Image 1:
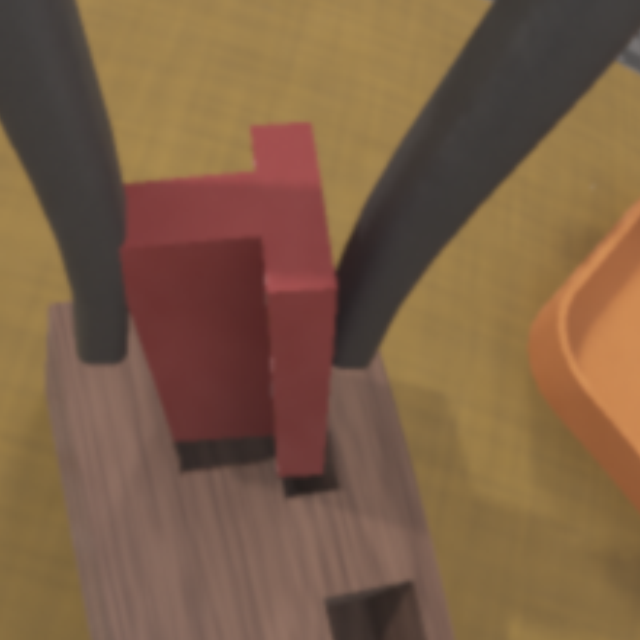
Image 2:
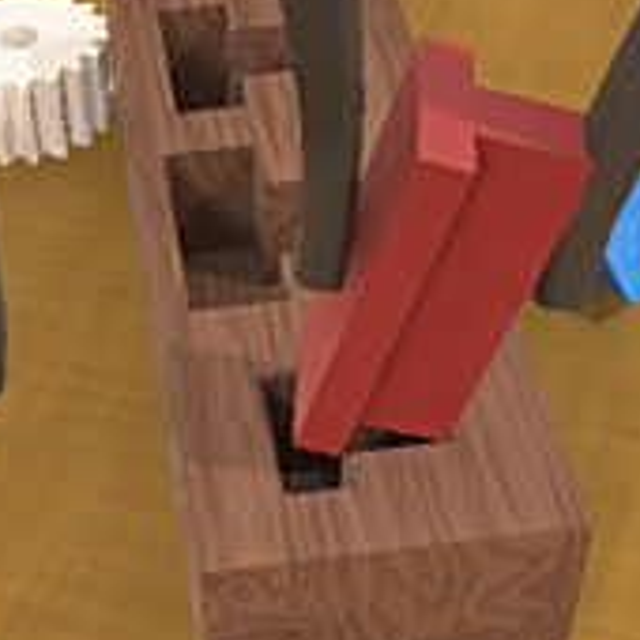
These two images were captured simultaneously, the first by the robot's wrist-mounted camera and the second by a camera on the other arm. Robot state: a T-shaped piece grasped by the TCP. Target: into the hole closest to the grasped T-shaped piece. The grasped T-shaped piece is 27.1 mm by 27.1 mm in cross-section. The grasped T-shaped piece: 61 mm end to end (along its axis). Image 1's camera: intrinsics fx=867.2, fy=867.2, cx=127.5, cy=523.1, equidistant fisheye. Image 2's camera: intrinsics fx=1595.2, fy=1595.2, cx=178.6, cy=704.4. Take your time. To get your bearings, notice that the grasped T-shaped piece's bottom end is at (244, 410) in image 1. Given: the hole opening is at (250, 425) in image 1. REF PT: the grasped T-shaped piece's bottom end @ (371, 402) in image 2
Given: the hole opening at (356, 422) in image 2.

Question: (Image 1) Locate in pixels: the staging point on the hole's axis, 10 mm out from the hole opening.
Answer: (263, 407)
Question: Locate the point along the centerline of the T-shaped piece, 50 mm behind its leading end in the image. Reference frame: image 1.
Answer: (223, 257)
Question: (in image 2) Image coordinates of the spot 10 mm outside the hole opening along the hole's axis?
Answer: (358, 378)
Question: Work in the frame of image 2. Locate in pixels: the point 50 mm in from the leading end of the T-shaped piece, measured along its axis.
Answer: (479, 179)
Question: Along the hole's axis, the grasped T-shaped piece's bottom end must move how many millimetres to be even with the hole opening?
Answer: 5.4 mm
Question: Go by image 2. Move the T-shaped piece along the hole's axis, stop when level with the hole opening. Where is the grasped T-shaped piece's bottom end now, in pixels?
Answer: (370, 425)
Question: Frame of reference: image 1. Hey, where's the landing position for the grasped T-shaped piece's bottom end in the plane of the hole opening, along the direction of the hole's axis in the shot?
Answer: (238, 420)
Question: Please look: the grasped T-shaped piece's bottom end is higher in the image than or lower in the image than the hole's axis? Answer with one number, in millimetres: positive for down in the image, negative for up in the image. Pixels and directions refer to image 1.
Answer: -0.9
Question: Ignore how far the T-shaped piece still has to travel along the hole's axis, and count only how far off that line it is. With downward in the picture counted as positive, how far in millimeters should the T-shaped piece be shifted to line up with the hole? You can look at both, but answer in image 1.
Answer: +0.9 mm
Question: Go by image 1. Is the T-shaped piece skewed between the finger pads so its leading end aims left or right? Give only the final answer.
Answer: right
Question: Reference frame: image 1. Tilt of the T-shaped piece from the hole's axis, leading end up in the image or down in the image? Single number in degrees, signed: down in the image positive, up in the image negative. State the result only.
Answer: 5
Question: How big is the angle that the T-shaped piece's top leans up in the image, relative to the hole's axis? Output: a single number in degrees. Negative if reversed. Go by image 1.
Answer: 5
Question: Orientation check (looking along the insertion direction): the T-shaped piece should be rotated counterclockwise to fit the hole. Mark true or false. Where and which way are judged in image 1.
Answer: True
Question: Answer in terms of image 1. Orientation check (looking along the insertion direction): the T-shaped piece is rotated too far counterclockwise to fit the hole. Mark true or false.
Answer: False
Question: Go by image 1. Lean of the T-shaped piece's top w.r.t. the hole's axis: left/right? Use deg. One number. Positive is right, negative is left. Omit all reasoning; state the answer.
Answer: -16
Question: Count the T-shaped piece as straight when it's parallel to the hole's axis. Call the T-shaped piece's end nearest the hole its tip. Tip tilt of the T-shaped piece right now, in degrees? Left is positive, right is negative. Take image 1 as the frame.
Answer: -16°
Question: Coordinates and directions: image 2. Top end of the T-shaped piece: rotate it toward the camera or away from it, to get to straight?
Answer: Away
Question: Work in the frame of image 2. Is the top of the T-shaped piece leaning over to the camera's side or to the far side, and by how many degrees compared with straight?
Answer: To the camera's side, 5 degrees.
